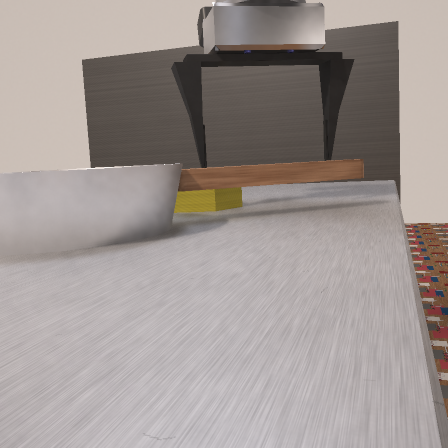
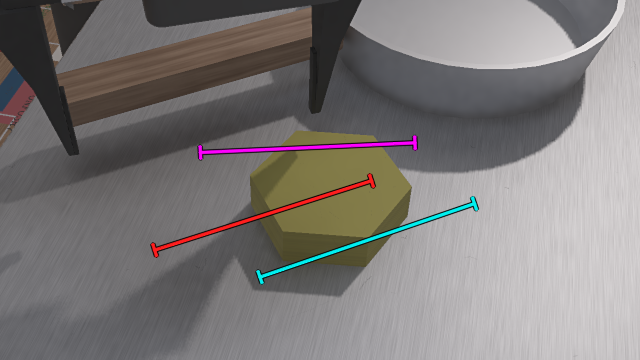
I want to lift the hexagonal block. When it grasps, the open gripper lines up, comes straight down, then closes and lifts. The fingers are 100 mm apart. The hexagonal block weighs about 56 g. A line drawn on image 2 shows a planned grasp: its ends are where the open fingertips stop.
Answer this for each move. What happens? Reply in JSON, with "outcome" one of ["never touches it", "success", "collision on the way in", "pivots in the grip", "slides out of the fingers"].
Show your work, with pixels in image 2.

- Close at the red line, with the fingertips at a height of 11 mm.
Open fingertips: [154, 250] and [371, 180]
Way in: a finger hits the hexagonal block at [373, 164].
Answer: {"outcome": "collision on the way in"}
